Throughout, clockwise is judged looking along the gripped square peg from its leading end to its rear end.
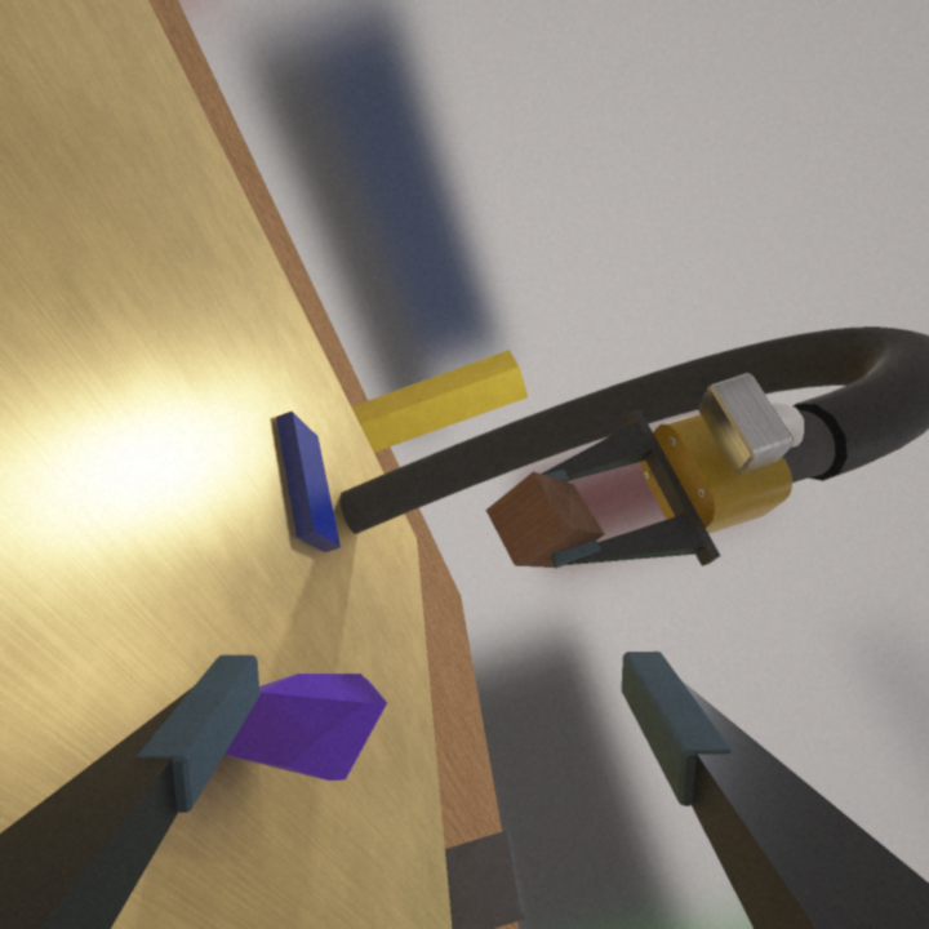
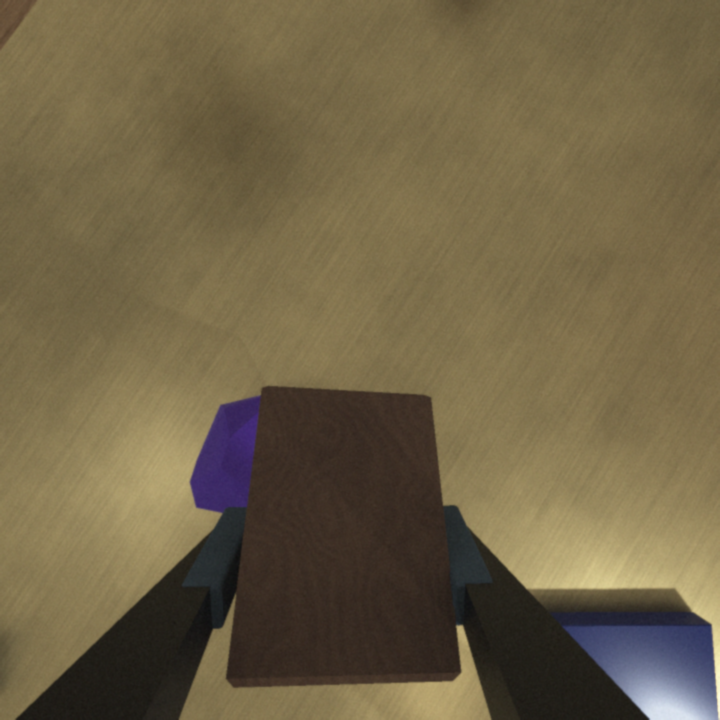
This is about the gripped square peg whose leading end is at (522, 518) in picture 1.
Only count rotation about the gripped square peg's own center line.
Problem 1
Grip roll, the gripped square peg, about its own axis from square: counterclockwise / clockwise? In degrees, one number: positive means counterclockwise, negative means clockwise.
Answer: 7
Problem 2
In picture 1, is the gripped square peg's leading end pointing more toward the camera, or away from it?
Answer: Toward
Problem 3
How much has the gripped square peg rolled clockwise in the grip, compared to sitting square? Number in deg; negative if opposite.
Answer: -7
